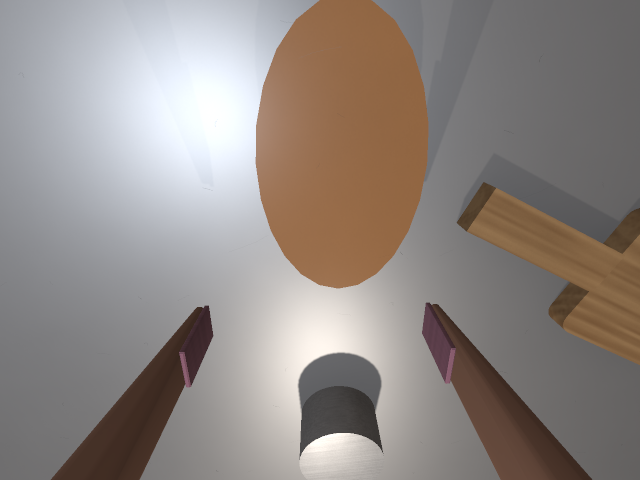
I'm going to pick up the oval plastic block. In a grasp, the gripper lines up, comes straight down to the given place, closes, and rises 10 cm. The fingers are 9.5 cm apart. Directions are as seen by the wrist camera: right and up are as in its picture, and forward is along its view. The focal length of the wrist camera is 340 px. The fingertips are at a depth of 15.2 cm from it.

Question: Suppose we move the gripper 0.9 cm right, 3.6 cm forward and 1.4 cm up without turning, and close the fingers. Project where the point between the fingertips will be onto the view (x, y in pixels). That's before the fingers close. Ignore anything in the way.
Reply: (335, 279)

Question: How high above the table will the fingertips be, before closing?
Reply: 1.5 cm

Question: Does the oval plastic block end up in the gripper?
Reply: No

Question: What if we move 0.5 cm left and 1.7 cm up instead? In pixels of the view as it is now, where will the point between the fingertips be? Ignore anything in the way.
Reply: (307, 281)

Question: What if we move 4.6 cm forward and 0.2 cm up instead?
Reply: (318, 297)

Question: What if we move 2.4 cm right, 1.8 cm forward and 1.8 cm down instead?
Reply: (366, 347)

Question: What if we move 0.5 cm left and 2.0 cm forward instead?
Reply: (308, 310)

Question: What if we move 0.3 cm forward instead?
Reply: (317, 317)

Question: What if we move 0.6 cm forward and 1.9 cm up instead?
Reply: (317, 276)
